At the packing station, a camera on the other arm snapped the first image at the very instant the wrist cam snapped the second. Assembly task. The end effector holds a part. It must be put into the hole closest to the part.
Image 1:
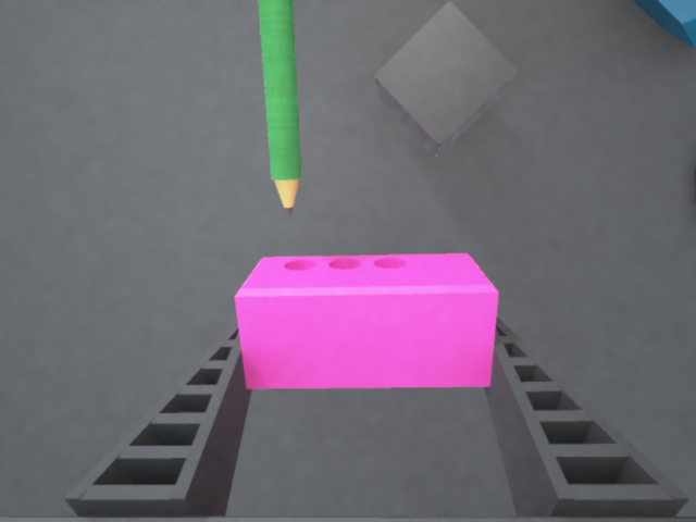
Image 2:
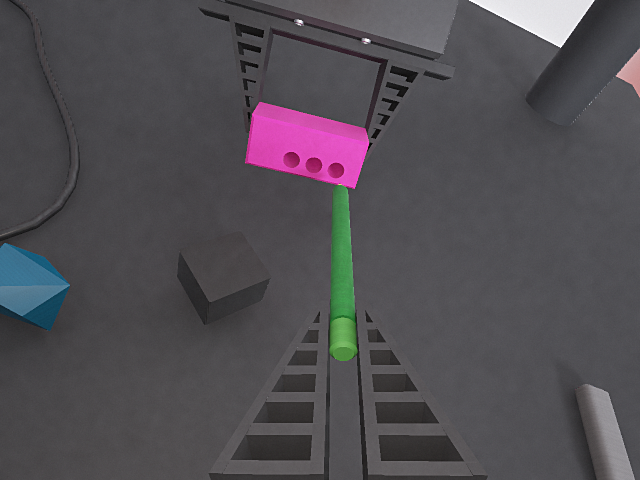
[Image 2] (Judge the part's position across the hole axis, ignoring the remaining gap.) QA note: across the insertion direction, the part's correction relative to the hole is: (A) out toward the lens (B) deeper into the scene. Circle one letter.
A
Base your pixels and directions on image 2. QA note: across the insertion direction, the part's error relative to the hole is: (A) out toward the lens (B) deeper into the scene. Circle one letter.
B
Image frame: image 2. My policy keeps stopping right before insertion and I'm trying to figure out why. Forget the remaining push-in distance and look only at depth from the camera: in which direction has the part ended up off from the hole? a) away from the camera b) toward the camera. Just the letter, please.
a
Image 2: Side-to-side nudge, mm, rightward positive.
-1.7 mm
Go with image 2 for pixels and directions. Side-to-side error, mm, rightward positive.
1.7 mm
